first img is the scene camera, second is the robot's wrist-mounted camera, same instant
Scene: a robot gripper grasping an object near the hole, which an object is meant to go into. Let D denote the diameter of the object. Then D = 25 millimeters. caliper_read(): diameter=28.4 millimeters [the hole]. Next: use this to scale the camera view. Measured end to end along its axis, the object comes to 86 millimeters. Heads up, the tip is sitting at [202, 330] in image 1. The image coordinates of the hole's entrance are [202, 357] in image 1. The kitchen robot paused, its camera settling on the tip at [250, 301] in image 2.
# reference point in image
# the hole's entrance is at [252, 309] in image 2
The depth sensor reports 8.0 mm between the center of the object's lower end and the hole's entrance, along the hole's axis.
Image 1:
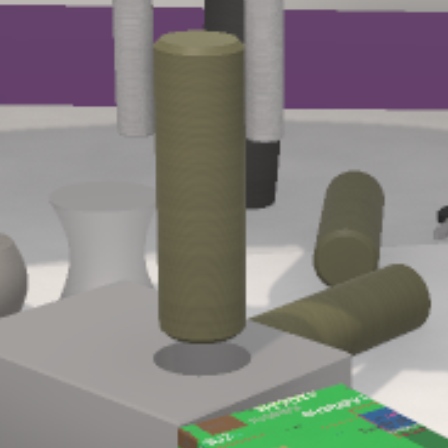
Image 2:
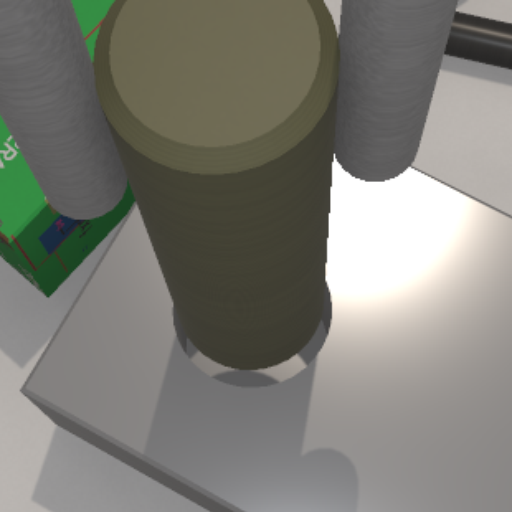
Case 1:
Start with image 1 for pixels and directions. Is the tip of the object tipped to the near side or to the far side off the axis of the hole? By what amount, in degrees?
0°

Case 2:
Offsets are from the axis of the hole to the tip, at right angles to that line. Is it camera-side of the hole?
No.

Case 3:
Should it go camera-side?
Yes.

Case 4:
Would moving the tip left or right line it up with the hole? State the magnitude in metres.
0.000 m

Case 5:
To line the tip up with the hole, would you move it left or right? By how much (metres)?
0.000 m

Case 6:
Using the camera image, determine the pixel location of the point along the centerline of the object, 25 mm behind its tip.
[201, 249]

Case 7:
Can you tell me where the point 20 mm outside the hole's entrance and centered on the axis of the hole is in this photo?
[201, 293]

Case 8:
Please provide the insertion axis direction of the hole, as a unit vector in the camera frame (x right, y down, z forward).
[-0.04, 0.93, 0.37]

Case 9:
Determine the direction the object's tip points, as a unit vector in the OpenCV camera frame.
[-0.04, 0.92, 0.38]

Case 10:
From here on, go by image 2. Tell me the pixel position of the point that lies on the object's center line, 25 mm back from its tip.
[243, 252]

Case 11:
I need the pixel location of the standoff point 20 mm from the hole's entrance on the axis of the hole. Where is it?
[247, 274]

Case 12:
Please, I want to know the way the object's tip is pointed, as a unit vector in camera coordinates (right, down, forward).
[0.07, 0.21, 0.97]

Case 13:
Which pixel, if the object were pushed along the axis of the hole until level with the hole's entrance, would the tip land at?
[252, 314]

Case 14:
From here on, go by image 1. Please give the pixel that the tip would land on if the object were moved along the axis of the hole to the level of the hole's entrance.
[203, 356]
